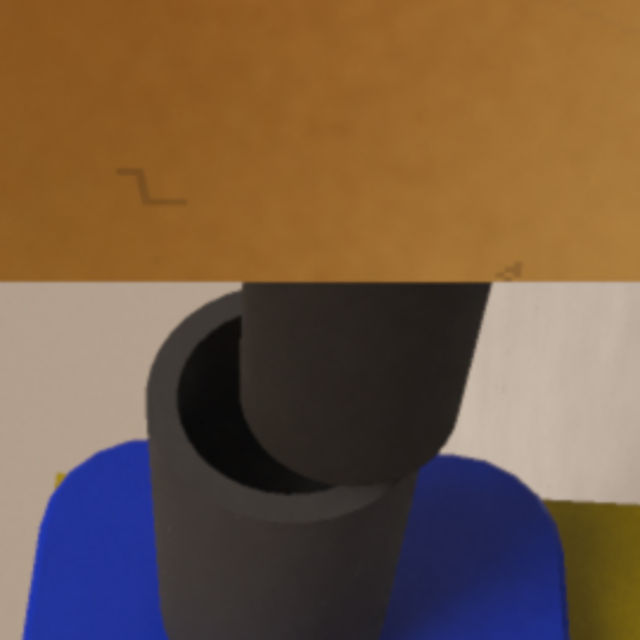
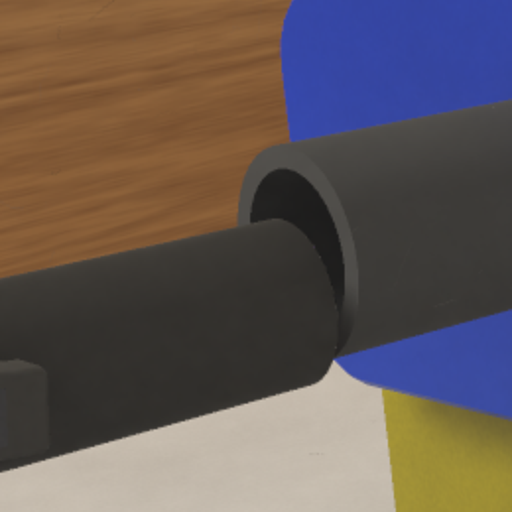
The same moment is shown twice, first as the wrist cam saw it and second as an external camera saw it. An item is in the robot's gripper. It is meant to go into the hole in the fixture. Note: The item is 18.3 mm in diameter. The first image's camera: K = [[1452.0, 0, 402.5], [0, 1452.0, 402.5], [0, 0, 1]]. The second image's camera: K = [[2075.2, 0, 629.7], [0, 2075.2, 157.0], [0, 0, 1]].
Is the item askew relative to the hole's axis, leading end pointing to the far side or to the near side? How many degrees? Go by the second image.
0 deg

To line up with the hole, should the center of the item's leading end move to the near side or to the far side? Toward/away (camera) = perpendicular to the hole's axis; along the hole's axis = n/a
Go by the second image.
Near side
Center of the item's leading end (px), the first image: [350, 393]
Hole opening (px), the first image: [289, 397]
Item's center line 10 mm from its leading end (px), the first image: [360, 322]
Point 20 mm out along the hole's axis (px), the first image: [301, 244]
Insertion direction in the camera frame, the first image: [-0.11, 0.54, 0.83]
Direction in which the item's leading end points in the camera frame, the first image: [-0.11, 0.55, 0.83]
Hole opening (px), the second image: [295, 254]
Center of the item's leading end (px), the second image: [292, 301]
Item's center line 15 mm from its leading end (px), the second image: [168, 333]
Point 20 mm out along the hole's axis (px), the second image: [126, 294]
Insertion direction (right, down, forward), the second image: [0.75, -0.17, 0.64]
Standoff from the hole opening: 1.1 mm
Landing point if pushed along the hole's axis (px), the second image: [301, 299]
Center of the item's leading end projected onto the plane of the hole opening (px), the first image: [349, 400]
